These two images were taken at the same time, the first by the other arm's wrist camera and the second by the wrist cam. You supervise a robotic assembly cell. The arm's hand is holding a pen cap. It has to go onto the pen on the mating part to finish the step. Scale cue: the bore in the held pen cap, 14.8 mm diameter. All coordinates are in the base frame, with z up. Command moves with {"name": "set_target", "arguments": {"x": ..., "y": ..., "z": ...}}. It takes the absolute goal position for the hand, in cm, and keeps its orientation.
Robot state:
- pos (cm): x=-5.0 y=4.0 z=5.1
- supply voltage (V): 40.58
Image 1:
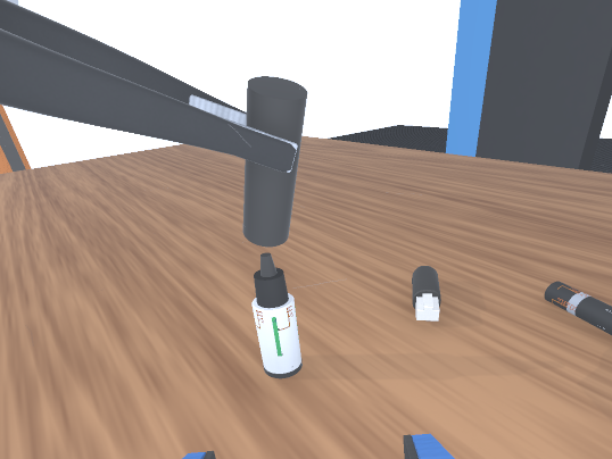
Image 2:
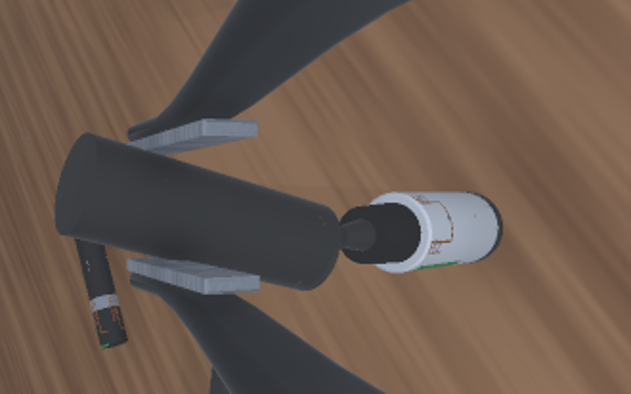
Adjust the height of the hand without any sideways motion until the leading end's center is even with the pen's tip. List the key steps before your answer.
Now at x=-5.0 y=4.0 z=5.1
Move by x=0.0 y=0.0 z=-0.8
x: -5.0 + 0.0 = -5.0
y: 4.0 + 0.0 = 4.0
z: 5.1 - 0.8 = 4.3
=> {"name": "set_target", "arguments": {"x": -5.0, "y": 4.0, "z": 4.3}}
